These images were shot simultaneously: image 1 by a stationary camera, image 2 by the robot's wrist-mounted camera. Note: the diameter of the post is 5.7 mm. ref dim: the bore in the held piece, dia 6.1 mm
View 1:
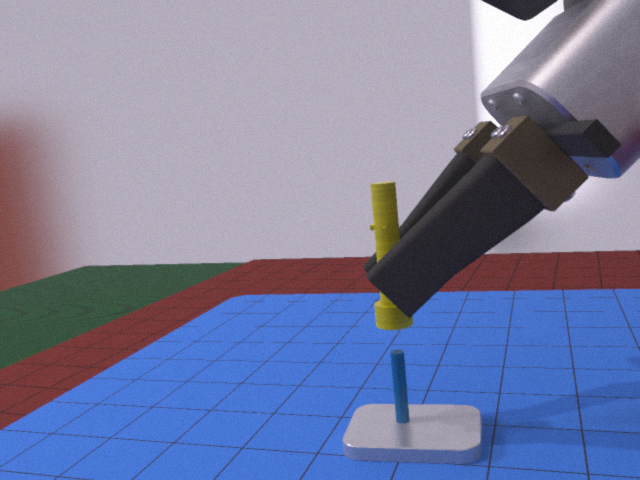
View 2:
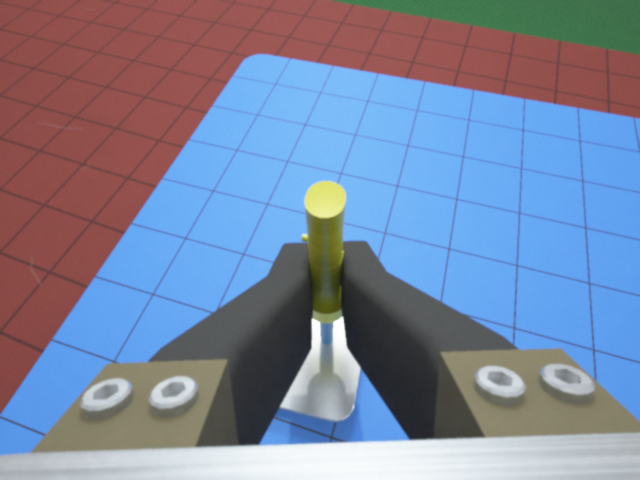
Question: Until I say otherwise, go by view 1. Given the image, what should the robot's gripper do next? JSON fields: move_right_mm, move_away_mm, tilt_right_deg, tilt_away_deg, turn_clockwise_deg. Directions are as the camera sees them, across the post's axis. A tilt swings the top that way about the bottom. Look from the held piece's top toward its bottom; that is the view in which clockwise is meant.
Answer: {"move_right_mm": 0.0, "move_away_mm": 0.0, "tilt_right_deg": 0, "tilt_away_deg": 0, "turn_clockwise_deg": 0}
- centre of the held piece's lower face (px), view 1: x=394, y=324
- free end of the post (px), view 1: x=397, y=351
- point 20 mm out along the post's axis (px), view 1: x=393, y=304
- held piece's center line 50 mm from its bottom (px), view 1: x=384, y=202
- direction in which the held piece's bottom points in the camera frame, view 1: [0.10, 0.98, 0.15]
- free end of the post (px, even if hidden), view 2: x=326, y=314
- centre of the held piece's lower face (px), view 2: x=326, y=302
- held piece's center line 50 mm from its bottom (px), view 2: x=325, y=219
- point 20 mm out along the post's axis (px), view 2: x=326, y=292
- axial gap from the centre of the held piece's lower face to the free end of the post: 11.5 mm
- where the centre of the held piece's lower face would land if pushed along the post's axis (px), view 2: x=326, y=314
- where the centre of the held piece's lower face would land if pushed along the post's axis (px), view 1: x=397, y=351
